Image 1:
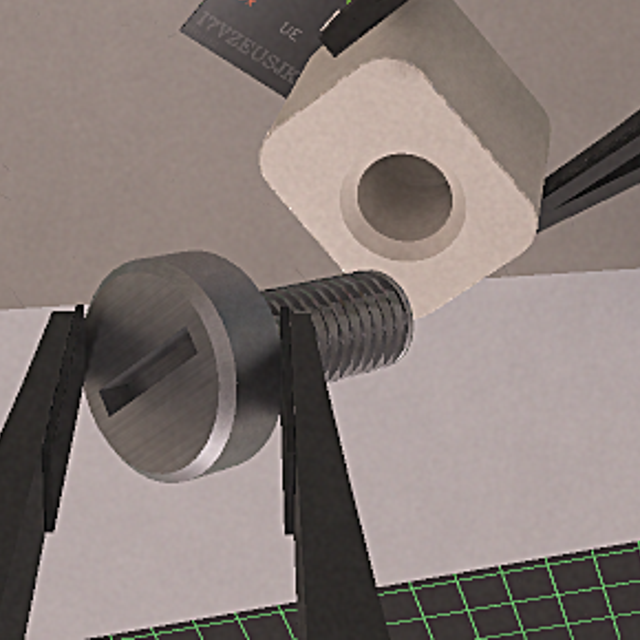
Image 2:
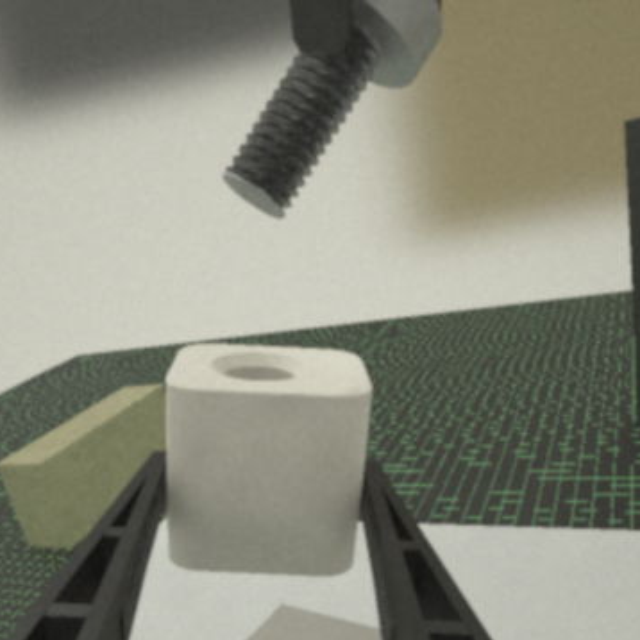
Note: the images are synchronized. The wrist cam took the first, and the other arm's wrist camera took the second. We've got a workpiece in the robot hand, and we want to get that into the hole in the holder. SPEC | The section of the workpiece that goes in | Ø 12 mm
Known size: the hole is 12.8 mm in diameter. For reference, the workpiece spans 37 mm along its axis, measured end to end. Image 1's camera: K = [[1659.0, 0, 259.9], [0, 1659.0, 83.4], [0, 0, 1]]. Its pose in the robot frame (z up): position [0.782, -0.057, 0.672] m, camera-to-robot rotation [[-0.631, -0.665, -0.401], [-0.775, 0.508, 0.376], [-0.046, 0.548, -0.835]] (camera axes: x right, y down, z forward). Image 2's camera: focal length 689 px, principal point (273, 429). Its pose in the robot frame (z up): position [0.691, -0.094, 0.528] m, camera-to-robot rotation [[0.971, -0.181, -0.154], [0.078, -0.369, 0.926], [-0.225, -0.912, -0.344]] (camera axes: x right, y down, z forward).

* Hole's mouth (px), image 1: (402, 204)
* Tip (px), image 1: (376, 318)
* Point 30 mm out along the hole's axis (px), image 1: (366, 311)
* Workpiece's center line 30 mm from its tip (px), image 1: (195, 361)
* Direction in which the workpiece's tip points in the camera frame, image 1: [0.68, -0.05, 0.73]
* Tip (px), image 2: (252, 198)
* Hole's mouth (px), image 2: (259, 365)
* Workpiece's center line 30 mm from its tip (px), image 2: (357, 29)
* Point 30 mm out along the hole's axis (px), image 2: (267, 178)
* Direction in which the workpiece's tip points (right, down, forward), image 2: [-0.54, 0.84, 0.08]
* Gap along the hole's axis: 26.9 mm
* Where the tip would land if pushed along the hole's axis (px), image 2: (246, 363)
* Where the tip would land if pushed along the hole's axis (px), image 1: (407, 221)
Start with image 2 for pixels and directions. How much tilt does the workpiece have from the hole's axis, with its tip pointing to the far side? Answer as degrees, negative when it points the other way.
-15
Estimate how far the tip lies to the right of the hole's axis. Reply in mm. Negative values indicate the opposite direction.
-2.2
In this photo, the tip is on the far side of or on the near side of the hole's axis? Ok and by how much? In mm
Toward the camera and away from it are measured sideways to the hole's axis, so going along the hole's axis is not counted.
Far side, 1.1 mm
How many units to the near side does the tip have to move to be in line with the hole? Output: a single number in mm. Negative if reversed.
1.1
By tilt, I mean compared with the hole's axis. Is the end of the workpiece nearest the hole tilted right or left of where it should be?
left
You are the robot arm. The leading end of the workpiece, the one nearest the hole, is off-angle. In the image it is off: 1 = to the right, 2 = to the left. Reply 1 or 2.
2
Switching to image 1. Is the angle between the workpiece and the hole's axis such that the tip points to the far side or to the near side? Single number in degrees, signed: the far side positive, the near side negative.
6
